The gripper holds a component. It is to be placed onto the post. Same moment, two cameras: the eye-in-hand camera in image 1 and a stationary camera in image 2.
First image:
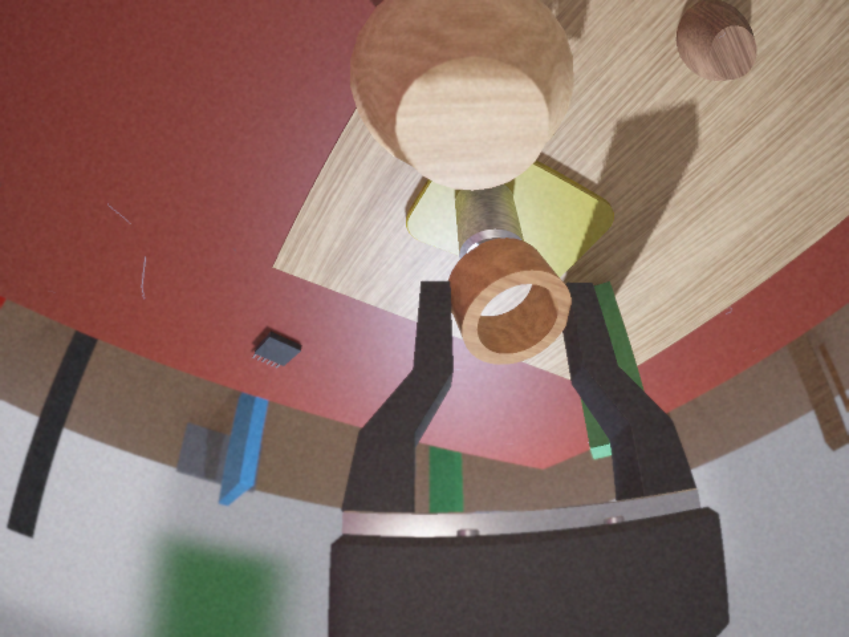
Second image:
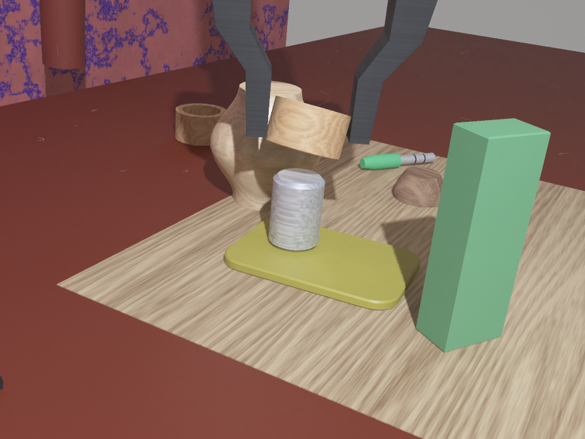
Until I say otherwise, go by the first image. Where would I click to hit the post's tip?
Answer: (493, 258)

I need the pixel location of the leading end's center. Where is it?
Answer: (497, 284)

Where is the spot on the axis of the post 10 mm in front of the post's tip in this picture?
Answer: (496, 279)

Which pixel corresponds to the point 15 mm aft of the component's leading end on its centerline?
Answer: (513, 311)

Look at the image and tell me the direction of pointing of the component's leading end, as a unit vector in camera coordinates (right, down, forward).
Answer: [-0.20, -0.60, 0.77]

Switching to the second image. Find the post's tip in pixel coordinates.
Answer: (299, 175)

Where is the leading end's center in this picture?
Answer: (301, 149)

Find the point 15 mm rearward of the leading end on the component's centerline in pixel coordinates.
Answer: (310, 117)

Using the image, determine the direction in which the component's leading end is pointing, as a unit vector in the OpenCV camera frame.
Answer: [-0.27, 0.95, 0.15]

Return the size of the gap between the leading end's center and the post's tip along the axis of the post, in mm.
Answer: 13 mm

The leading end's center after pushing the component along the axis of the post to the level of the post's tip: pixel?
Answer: (299, 175)

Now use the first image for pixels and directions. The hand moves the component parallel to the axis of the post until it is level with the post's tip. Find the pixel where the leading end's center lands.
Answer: (493, 258)

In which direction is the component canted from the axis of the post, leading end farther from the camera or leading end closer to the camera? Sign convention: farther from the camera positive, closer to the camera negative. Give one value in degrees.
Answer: 11

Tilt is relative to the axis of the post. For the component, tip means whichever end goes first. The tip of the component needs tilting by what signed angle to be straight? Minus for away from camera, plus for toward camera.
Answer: +11°

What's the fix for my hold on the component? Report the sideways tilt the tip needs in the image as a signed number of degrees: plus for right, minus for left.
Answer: 14°
